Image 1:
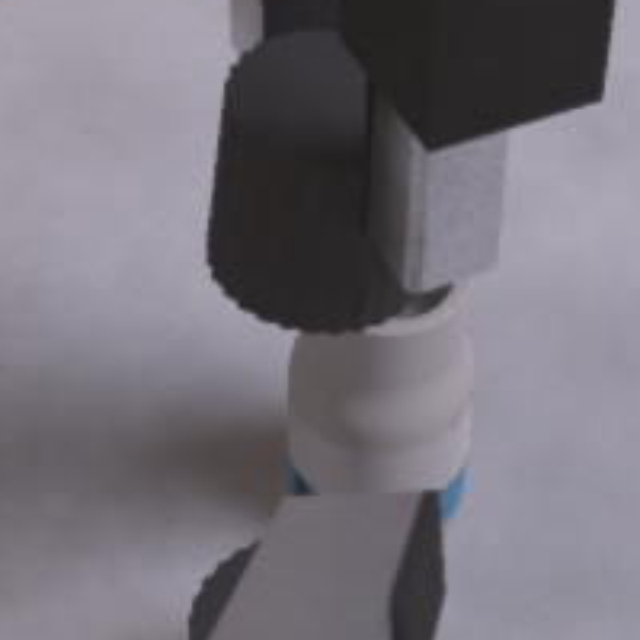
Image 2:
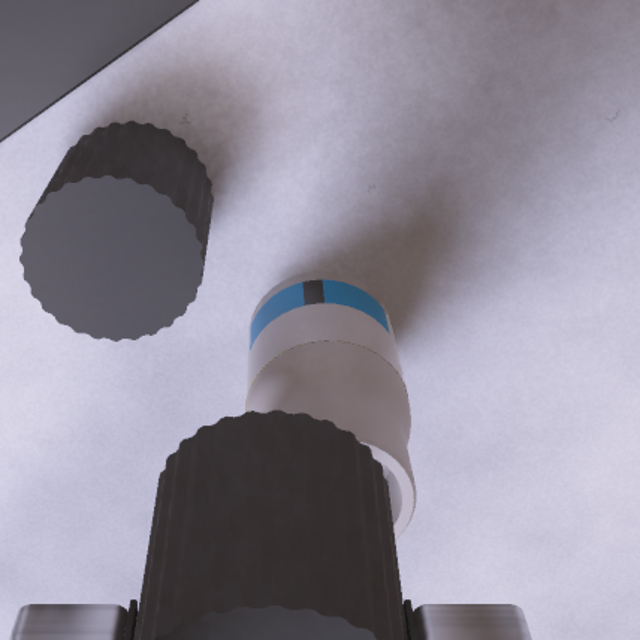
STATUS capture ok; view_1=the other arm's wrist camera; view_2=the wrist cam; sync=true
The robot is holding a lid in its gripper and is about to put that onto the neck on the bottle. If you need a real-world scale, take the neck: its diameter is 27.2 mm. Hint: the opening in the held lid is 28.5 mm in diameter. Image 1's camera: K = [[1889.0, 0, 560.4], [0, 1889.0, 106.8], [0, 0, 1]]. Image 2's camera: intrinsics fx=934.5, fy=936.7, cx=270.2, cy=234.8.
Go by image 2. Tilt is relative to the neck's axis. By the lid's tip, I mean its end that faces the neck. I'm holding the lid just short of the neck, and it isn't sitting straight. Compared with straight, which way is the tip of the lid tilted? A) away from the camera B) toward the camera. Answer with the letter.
B
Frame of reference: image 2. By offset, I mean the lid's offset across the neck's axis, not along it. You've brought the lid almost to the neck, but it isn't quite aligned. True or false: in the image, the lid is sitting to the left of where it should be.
True
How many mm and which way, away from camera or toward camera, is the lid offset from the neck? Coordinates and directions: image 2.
18.1 mm toward the camera.
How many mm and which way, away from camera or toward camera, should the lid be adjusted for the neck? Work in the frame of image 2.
18.1 mm away from the camera.
